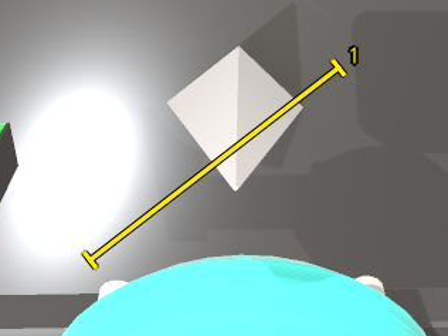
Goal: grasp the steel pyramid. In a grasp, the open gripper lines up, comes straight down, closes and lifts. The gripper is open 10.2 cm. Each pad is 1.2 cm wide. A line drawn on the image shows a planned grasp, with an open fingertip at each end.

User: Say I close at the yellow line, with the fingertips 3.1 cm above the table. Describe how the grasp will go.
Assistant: It's held firmly, and lifts cleanly.
